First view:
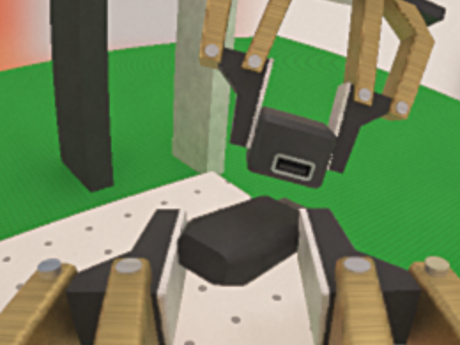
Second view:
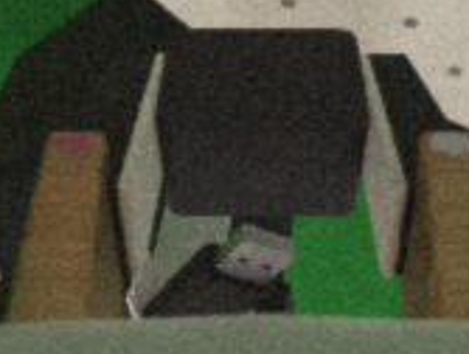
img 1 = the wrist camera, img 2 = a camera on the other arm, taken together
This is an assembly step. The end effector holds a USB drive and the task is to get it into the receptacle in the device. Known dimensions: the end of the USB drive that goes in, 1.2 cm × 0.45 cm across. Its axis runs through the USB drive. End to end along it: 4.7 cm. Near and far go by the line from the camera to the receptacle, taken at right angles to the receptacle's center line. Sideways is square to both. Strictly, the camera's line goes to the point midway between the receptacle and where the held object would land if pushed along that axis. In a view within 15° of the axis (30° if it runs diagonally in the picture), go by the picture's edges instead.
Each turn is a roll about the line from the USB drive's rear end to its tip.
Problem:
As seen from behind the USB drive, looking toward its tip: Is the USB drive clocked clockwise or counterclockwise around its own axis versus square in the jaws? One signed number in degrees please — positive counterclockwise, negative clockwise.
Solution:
-19.0
